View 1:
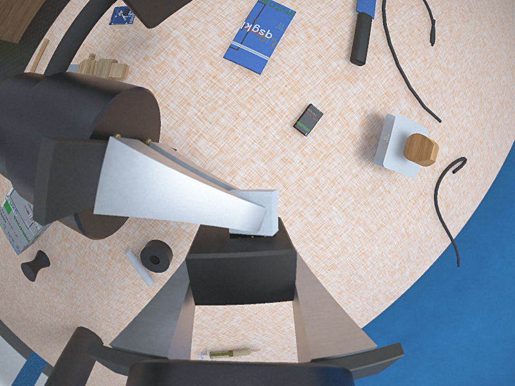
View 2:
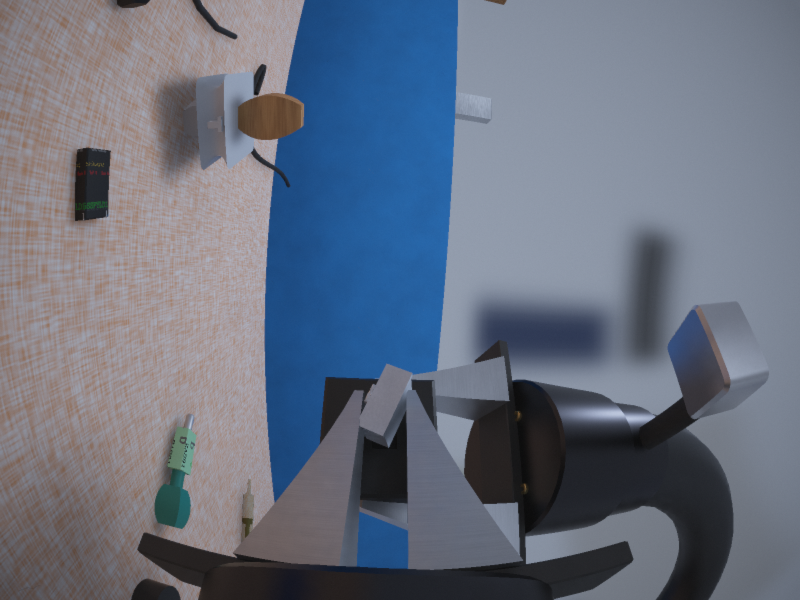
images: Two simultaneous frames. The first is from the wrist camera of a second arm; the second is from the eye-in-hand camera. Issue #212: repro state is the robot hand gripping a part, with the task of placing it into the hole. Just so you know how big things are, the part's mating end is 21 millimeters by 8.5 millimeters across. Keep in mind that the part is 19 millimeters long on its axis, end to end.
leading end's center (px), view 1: [253, 232]
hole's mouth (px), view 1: [252, 233]
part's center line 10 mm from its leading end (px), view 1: [252, 210]
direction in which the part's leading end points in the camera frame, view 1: [0.04, 0.99, 0.12]
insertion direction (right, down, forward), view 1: [0.03, 0.97, 0.24]
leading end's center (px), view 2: [390, 417]
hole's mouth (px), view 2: [384, 420]
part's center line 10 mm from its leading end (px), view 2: [387, 408]
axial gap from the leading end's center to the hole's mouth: 1.6 mm
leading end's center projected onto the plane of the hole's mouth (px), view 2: [389, 418]
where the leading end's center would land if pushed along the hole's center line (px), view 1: [253, 235]
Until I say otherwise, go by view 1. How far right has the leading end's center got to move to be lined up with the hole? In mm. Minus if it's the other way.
-0.8
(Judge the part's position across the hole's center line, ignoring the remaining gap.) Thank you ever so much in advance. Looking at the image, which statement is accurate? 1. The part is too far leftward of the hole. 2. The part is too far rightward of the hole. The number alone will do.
2
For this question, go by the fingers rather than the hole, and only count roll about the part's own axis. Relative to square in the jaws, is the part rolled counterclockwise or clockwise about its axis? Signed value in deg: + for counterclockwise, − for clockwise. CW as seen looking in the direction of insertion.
-24
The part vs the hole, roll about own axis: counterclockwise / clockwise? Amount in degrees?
24° clockwise
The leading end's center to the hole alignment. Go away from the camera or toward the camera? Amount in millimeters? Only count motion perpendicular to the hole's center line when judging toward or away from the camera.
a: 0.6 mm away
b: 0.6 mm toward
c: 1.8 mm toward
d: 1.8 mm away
d
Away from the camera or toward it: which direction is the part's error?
Toward the camera.
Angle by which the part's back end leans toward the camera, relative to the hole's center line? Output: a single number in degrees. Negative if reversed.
-7
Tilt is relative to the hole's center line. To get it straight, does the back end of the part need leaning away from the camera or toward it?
Toward the camera
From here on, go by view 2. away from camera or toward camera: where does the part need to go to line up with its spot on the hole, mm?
toward camera, 0.9 mm
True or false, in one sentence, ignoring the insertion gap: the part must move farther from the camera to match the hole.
False, it must not move farther from the camera.
